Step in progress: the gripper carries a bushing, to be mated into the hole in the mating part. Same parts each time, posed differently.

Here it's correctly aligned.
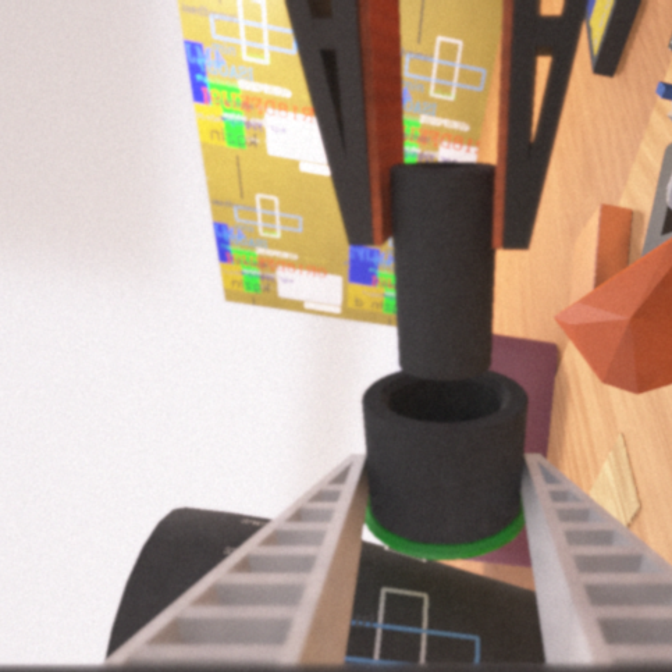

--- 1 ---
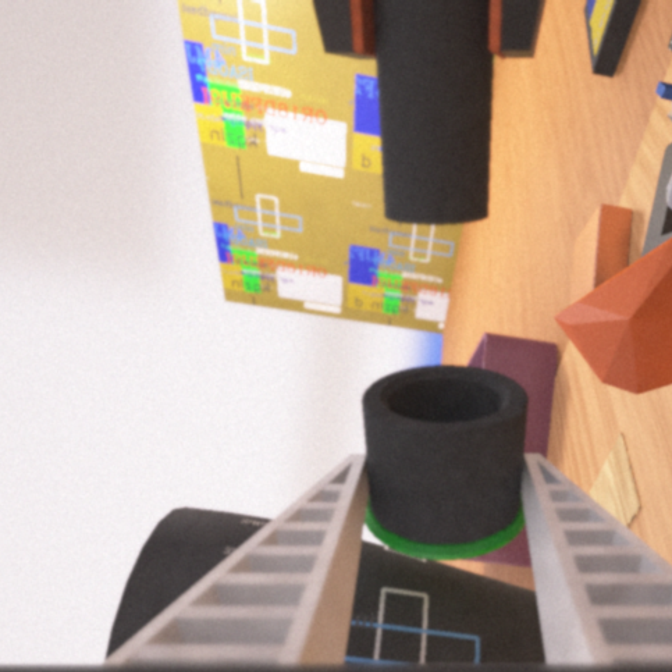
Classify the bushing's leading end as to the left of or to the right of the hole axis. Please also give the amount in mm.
left, 1.1 mm
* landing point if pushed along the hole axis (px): (438, 389)
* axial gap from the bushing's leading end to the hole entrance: 27.0 mm

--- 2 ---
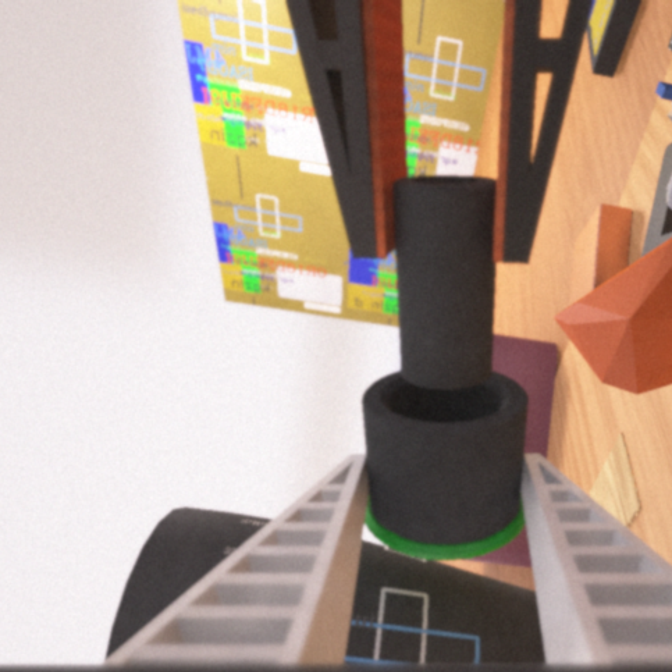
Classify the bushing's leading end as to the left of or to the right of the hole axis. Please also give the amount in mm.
right, 0.2 mm
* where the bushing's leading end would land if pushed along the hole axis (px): (446, 391)
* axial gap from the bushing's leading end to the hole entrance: 3.6 mm

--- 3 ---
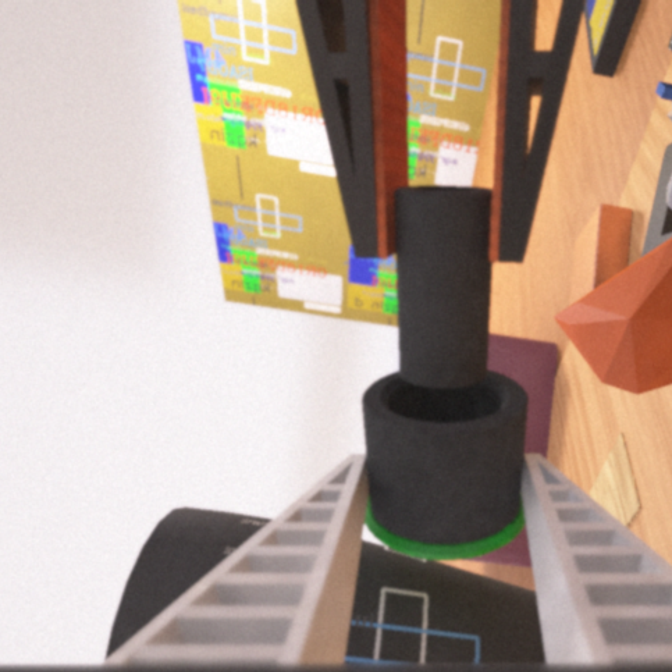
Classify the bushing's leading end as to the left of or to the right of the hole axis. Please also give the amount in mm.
left, 0.3 mm
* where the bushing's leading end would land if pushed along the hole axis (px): (443, 383)
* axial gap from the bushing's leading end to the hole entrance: 2.0 mm

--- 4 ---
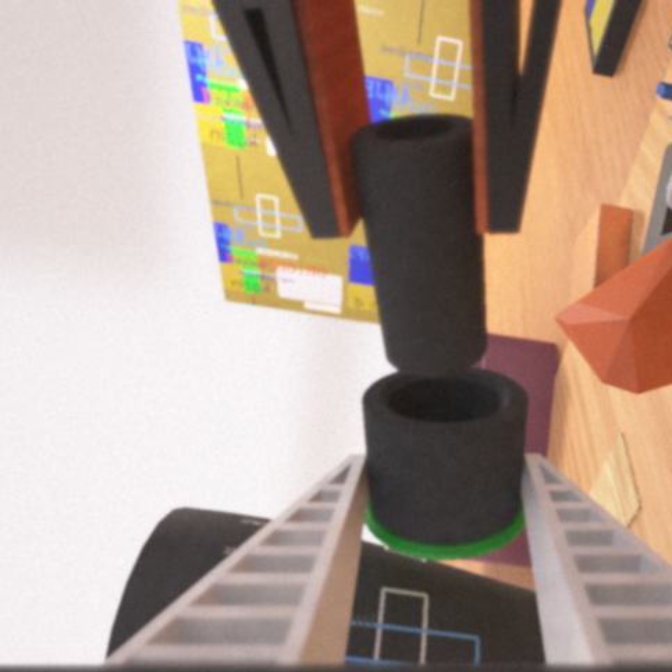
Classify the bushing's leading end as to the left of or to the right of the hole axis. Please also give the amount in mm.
left, 1.4 mm
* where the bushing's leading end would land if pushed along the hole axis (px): (436, 414)
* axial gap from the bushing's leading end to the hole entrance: 10.7 mm

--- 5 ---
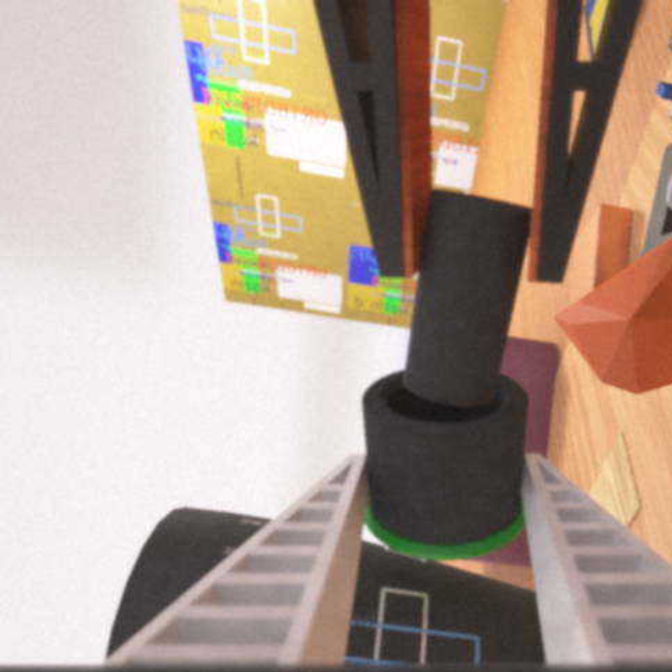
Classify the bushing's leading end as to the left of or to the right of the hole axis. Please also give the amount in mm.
right, 0.7 mm
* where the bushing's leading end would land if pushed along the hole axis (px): (448, 399)
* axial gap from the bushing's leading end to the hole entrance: 1.9 mm

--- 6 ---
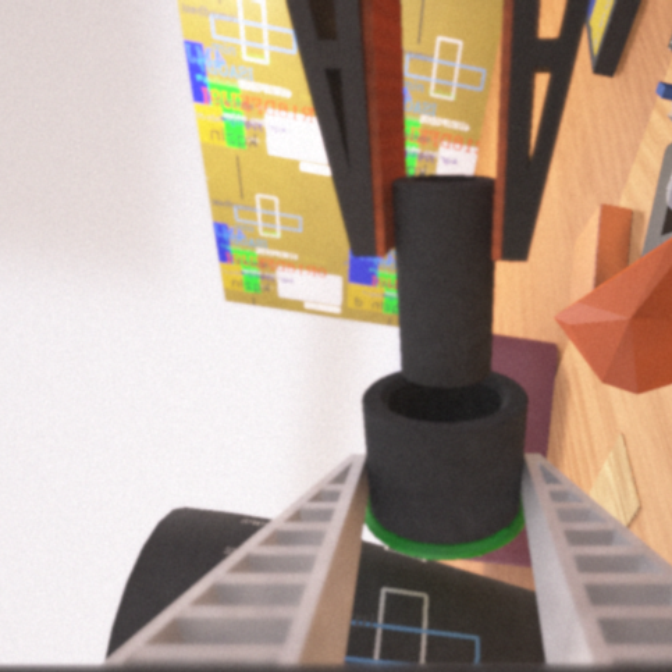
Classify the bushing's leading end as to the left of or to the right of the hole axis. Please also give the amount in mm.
right, 0.2 mm
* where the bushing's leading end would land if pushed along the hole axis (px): (446, 389)
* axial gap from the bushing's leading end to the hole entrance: 3.6 mm

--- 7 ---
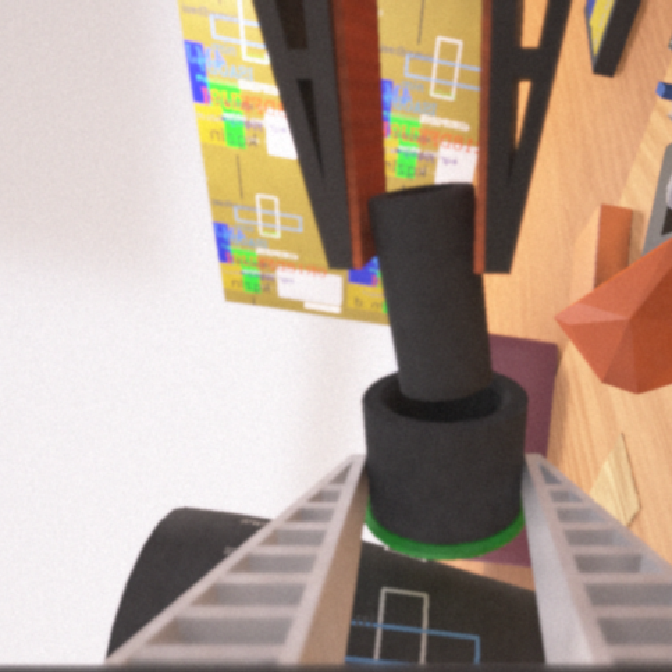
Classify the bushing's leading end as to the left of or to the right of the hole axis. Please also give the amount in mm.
right, 0.3 mm
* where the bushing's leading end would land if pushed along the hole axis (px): (446, 397)
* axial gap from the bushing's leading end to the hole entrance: 2.8 mm
